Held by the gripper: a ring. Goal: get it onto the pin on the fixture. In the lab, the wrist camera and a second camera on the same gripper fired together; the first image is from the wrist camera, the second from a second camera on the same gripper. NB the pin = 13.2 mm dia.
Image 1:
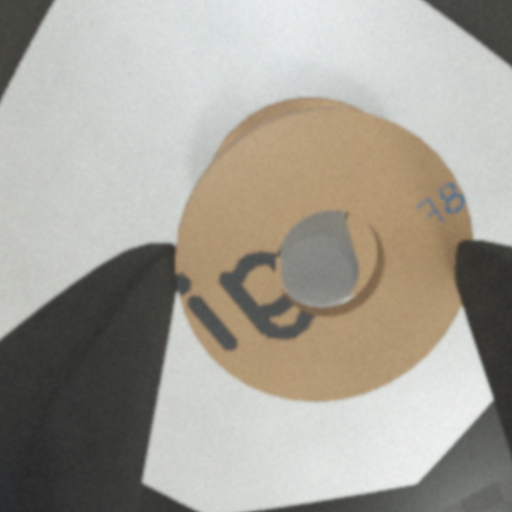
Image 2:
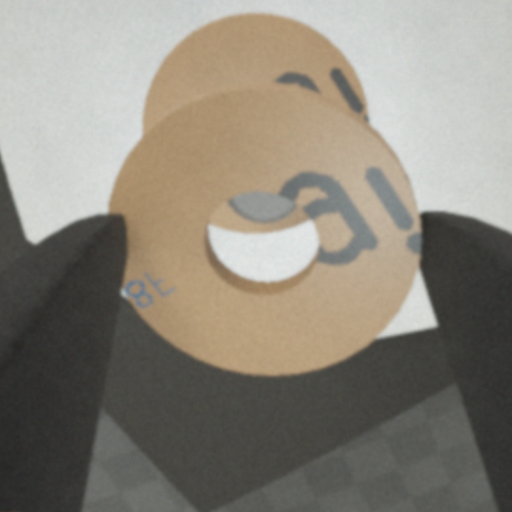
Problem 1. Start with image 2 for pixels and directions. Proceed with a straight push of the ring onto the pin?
No. Tilt the ring's rear end 8.9° to the right and 3.2° nearer to the camera, pivoting on its leading end. Shift the ring 5.4 mm nearer to the camera. Then guide it straight on.
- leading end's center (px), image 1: (325,256)
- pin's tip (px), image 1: (320,275)
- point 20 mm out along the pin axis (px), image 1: (328,329)
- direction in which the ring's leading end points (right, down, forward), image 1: [-0.13, -0.33, 0.94]
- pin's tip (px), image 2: (264,186)
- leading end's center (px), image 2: (263,232)
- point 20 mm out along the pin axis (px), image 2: (271,233)
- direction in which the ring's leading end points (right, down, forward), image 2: [0.16, -0.47, 0.87]
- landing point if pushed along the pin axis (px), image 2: (262,219)
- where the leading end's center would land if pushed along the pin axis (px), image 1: (322,244)
